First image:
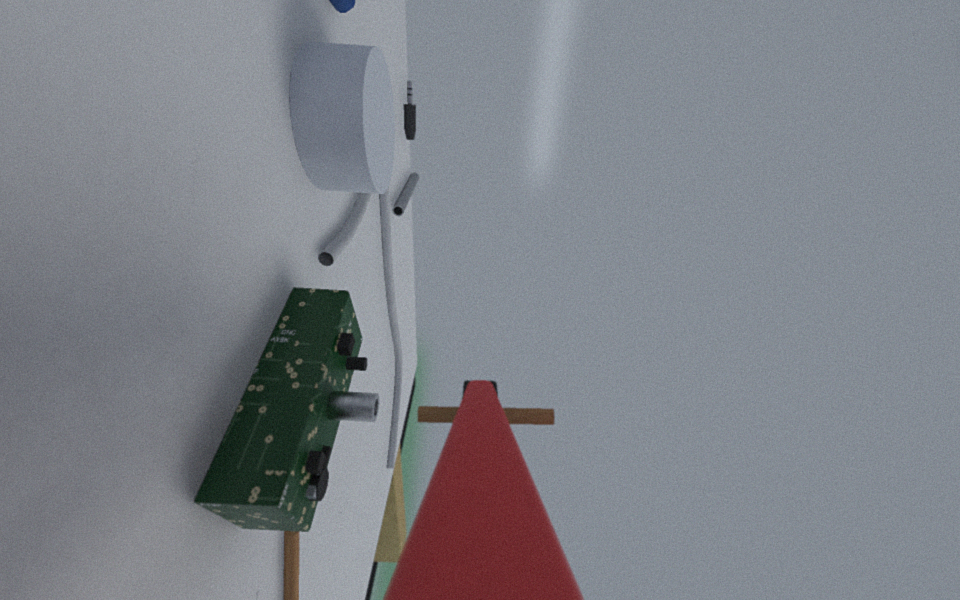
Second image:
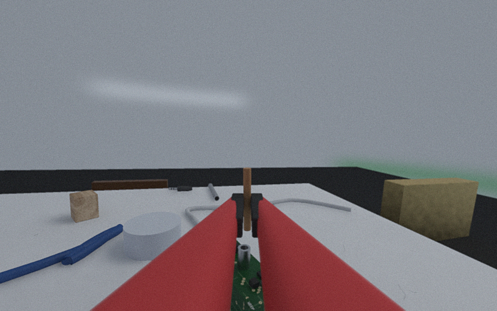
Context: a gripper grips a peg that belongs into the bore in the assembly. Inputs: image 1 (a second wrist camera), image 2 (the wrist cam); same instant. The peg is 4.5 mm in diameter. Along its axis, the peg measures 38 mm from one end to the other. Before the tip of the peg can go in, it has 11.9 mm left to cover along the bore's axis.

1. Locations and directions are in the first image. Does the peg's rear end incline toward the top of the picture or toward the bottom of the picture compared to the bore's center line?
up
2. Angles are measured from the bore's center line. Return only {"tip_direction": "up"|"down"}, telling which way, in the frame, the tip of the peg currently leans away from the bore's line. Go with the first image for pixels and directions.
{"tip_direction": "down"}
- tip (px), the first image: (418, 414)
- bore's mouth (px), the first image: (376, 407)
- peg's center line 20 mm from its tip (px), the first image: (489, 415)
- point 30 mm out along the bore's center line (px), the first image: (483, 413)
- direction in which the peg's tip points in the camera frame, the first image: [-1.00, -0.02, -0.01]
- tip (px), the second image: (247, 229)
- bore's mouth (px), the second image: (244, 247)
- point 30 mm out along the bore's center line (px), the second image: (246, 200)
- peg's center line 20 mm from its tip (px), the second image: (247, 197)
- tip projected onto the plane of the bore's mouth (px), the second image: (246, 247)
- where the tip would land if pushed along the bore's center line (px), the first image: (376, 411)
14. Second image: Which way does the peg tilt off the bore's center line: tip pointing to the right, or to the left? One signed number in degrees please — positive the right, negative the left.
2
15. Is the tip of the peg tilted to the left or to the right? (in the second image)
The tip is tilted to the right.
